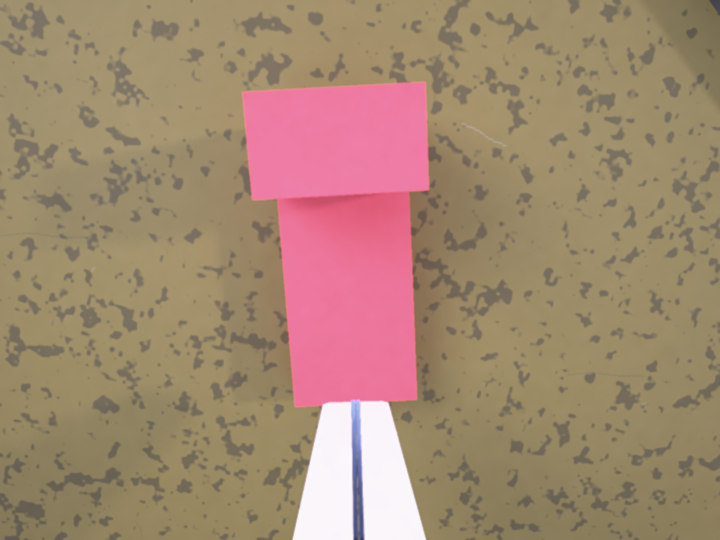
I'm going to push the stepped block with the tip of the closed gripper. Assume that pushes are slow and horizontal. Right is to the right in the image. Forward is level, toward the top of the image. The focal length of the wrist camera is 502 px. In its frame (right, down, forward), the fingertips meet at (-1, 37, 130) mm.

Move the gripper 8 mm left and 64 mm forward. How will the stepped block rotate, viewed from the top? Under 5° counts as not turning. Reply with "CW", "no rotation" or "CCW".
no rotation
